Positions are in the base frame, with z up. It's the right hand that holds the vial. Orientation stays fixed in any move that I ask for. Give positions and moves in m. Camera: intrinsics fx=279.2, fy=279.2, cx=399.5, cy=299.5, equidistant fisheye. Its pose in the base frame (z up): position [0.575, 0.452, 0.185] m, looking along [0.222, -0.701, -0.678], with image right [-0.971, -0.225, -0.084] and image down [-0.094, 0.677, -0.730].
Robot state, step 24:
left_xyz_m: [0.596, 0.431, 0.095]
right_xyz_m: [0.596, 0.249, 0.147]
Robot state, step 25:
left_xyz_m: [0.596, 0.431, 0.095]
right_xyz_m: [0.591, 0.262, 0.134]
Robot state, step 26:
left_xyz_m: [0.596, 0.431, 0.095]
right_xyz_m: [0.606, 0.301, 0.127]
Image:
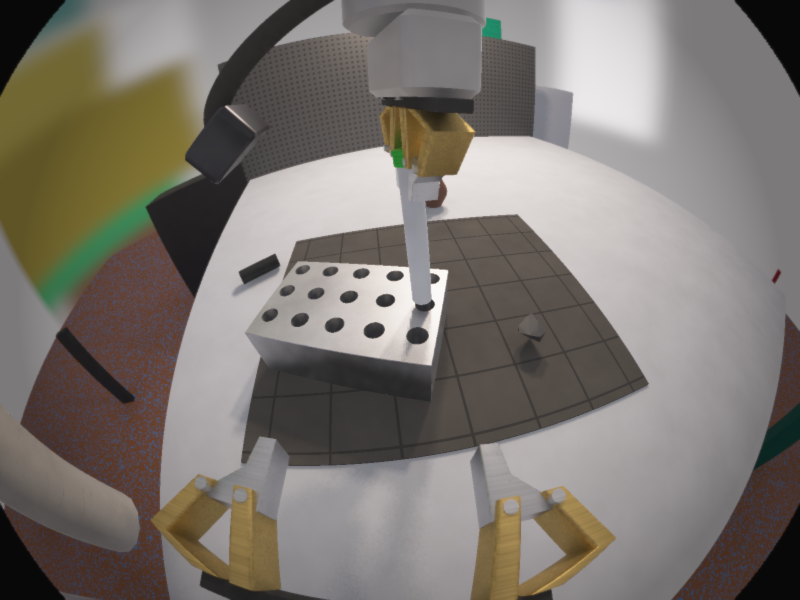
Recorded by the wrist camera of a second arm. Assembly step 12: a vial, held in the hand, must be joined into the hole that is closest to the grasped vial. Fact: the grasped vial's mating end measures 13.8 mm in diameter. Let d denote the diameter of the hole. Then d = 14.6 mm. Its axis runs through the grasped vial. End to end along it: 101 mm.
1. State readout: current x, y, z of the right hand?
[0.606, 0.301, 0.127]

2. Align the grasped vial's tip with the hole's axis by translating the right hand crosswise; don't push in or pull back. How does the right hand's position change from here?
[-0.002, -0.001, 0.000]
